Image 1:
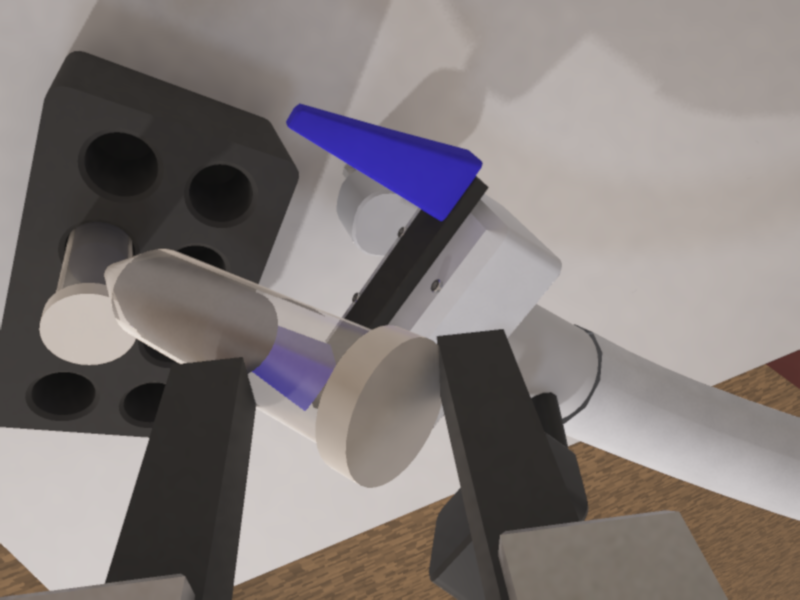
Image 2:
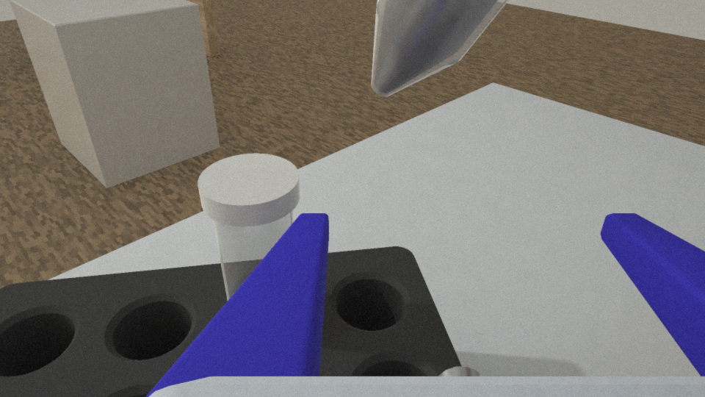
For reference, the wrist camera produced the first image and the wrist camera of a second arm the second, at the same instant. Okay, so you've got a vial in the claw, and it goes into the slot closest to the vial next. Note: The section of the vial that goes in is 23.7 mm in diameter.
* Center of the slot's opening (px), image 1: (122, 167)
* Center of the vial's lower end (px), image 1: (115, 273)
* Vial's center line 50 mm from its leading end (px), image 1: (228, 328)
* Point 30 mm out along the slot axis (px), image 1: (119, 197)
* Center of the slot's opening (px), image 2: (370, 299)
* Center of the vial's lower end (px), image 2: (381, 88)
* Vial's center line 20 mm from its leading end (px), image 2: (419, 30)
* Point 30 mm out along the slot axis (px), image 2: (374, 235)
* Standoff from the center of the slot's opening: 80.7 mm
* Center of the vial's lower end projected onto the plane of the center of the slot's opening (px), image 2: (368, 301)
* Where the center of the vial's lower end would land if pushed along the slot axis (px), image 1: (124, 170)

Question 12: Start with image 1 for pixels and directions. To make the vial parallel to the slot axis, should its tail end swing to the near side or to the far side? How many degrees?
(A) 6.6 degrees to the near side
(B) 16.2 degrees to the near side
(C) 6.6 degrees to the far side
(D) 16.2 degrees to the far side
D

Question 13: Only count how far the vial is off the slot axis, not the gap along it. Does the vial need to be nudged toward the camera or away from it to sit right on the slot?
Toward it

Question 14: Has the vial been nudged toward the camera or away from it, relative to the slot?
Away from it

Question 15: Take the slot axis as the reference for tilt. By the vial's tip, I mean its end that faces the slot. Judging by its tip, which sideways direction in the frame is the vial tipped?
Left

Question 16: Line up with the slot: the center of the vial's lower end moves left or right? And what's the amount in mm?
Left, 0.8 mm
